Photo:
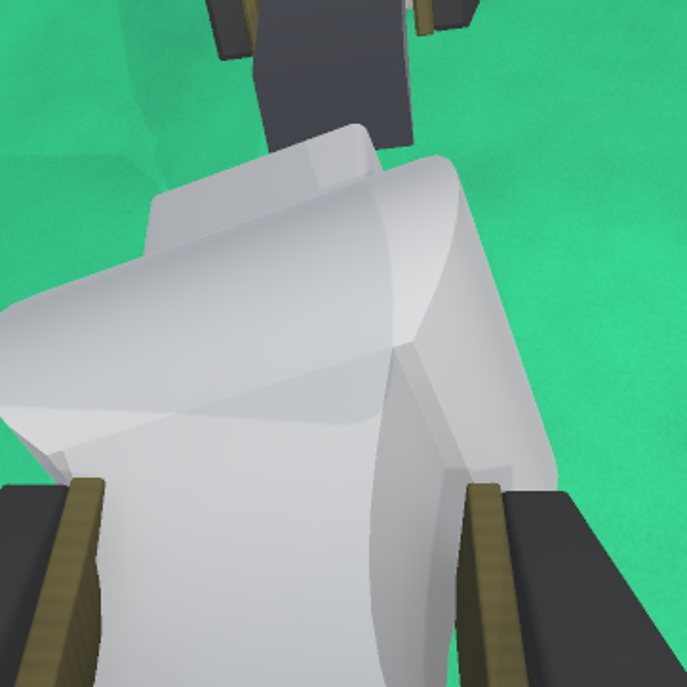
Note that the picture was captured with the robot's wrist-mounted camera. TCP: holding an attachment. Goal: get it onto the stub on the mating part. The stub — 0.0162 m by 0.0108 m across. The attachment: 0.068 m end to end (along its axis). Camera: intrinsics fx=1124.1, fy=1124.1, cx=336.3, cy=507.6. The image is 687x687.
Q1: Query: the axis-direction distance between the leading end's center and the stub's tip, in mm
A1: 23.1 mm
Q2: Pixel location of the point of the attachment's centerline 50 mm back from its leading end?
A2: (281, 672)
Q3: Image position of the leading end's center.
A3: (286, 228)
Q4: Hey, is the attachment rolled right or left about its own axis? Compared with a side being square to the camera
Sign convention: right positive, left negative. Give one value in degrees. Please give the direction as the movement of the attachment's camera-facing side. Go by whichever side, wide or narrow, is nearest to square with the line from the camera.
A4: -23
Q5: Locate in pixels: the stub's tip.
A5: (334, 110)
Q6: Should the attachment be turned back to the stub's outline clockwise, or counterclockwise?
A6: clockwise
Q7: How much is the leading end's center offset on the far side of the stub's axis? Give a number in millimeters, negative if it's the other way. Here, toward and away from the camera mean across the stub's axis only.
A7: -0.7
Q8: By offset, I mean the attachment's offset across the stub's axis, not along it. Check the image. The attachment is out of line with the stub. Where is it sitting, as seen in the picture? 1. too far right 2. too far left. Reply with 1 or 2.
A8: 2
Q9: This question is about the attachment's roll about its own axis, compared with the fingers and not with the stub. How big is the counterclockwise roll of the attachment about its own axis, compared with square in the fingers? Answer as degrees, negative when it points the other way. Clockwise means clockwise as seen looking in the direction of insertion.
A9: 21
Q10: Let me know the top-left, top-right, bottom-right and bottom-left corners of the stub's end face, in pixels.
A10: (251, 73), (404, 52), (414, 145), (271, 163)
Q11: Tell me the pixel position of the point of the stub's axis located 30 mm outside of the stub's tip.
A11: (330, 281)
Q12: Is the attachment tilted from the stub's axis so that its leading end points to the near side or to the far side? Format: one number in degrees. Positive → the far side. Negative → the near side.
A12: 1
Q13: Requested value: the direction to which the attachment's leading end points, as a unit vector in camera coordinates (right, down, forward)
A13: [-0.02, -0.74, 0.67]
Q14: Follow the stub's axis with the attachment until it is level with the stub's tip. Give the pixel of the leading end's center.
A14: (295, 102)
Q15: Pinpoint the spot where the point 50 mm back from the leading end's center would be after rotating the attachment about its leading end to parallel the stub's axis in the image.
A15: (253, 682)
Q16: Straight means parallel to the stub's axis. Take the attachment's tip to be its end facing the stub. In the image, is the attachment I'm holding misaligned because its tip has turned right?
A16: No
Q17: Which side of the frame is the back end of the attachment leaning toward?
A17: Right
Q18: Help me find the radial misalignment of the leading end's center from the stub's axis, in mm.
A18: 4.3 mm
